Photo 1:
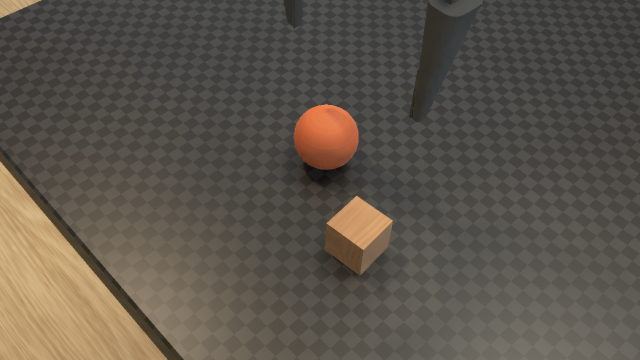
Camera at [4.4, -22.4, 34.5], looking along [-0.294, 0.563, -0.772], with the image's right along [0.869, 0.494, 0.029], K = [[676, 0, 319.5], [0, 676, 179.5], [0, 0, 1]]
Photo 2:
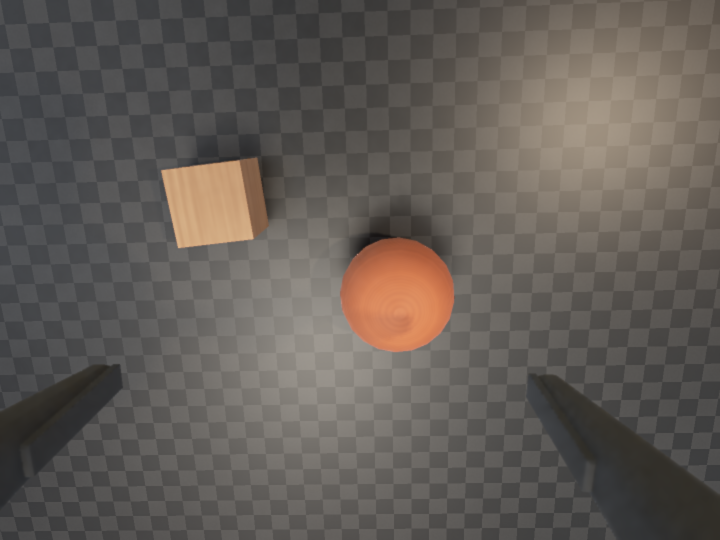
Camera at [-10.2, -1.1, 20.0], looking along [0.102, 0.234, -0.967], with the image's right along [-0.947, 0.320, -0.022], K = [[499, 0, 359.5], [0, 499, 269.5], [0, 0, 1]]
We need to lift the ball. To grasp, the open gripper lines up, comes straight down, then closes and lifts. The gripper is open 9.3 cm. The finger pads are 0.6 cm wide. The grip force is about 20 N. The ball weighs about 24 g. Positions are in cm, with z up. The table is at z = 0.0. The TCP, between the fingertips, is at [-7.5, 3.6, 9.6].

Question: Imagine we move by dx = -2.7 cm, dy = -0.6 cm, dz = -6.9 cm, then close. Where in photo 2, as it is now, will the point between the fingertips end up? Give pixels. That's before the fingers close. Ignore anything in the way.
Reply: [406, 254]

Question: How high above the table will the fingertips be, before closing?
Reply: 2.7 cm

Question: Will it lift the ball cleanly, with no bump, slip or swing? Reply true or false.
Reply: false

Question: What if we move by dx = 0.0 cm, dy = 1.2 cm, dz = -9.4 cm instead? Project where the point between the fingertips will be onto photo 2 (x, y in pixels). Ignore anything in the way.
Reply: [353, 299]

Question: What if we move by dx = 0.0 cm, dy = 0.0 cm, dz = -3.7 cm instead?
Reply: [334, 323]

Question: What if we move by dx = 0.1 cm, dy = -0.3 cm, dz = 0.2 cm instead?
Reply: [314, 373]

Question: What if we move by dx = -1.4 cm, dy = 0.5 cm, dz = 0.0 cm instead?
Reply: [386, 381]

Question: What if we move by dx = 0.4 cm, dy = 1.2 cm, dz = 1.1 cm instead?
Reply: [318, 457]

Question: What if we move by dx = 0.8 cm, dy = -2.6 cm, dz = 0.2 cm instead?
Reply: [246, 290]

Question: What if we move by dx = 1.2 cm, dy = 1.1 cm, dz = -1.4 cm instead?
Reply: [297, 404]
